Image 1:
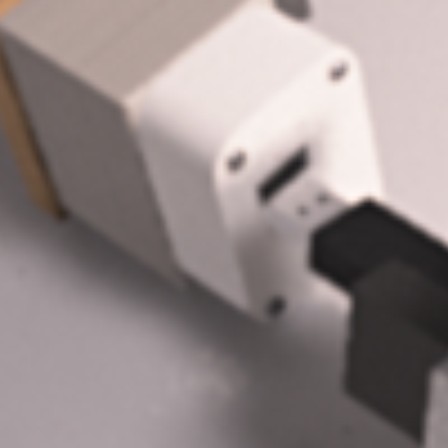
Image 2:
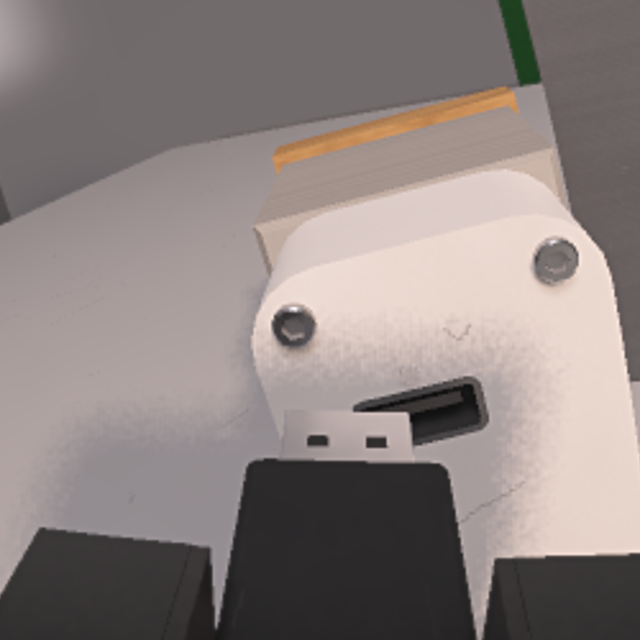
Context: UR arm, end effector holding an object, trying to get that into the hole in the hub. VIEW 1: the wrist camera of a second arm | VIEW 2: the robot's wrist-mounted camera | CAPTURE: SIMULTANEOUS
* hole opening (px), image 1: (283, 175)
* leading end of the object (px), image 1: (288, 199)
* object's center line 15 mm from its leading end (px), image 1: (349, 238)
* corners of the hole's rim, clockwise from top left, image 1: (258, 187), (304, 145), (308, 164), (263, 205)
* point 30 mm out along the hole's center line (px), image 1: (400, 247)
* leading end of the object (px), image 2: (346, 429)
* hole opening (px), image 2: (420, 416)
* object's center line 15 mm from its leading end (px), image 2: (346, 523)
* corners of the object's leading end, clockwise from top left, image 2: (285, 408), (409, 411), (406, 449), (285, 446)
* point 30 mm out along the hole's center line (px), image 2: (436, 594)
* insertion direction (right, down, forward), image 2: [0.05, -0.26, 0.97]
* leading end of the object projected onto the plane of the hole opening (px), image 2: (349, 389)
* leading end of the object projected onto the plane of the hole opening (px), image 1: (254, 178)
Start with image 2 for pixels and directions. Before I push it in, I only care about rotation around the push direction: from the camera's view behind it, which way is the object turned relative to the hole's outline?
Clockwise
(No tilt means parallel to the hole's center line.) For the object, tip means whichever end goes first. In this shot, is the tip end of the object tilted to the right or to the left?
It's tilted to the left.
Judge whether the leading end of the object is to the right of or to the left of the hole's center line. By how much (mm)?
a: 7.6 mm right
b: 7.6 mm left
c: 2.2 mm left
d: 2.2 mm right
b
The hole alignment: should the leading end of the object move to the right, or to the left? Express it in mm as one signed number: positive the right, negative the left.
+7.6
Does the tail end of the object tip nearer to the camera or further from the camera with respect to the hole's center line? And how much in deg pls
3° further
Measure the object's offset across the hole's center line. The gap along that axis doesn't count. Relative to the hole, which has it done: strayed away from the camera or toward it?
toward
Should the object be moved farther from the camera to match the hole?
Yes
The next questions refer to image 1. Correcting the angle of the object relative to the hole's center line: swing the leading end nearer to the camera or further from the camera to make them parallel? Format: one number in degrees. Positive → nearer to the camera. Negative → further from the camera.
-3
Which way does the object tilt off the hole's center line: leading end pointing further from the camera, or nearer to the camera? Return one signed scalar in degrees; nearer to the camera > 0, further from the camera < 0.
+3
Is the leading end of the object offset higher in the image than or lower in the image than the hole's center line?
lower
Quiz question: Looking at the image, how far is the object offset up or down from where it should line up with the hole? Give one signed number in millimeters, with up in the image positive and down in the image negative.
-3.4 mm
